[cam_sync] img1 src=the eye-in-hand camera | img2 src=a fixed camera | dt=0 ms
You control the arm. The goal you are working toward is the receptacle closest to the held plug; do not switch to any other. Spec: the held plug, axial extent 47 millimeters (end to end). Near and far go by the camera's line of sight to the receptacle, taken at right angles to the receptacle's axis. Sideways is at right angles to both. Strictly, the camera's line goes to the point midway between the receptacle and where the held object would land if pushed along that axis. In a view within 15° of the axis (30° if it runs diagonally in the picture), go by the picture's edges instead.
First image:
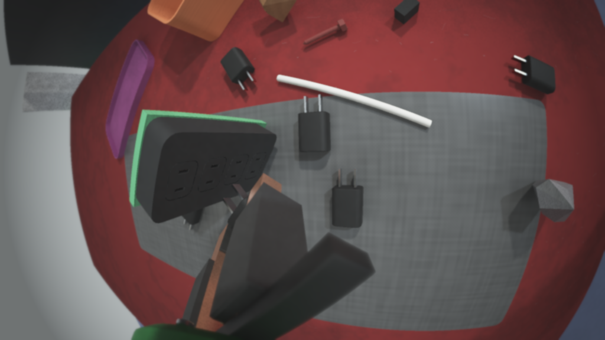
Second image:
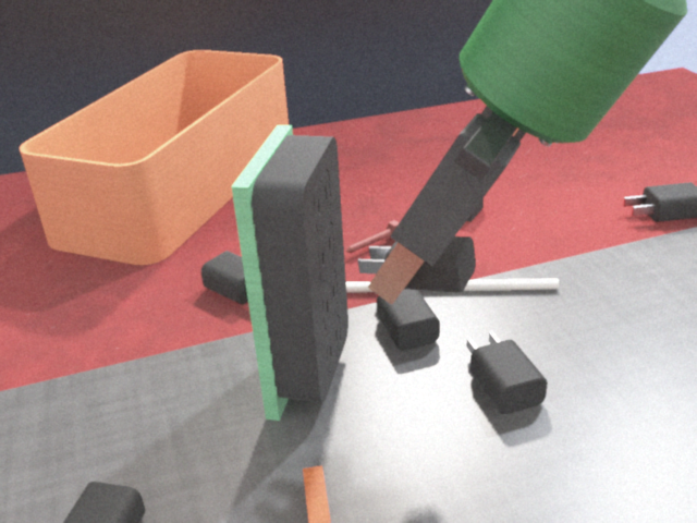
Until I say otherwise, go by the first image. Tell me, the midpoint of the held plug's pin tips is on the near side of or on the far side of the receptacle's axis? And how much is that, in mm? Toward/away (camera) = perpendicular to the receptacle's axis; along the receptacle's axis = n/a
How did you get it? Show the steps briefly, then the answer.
The first image: tip at (230, 191), receptacle at (212, 174)
The second image: tip at (364, 259), receptacle at (326, 251)
Let g be the gap along the axis, d the offset away from the first image's camera, and s the offset downward in the first image
s ≈ 1.2 mm
In the first image it looks 15.9 mm out along the axis: 0.83 g + 0.56 d = 15.9
In the second image it looks 2.3 mm across the axis (down is positive): 1.0 d - 0.03 s = 2.3
Solving: g = 17.6 mm, d = 2.3 mm
Final answer: far side, 2.3 mm
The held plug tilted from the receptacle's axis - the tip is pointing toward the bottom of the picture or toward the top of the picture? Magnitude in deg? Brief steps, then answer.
Tip at (230, 191)
10 mm back along its center line: (238, 203)
If it were straight, that would be at (241, 200)
The difference has a component of 3.7 px toward the bottom of the picture
At about 1.58 px/mm, that's 3.7 / 1.58 = 2.3 mm
Its back end leans asin(2.3 / 10) = 13° that way, so its tip points toward the top of the picture
Final answer: up, 13°
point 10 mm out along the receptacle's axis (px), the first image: (222, 182)
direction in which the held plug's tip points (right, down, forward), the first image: [-0.66, -0.67, 0.34]
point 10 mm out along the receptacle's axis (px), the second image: (348, 253)
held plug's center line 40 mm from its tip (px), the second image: (450, 263)
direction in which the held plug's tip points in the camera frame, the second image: [-0.90, -0.04, 0.44]
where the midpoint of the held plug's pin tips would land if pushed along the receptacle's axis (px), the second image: (325, 256)
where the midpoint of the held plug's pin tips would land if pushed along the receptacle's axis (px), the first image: (212, 177)
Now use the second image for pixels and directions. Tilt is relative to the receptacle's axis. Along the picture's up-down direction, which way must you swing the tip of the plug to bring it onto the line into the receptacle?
Upward
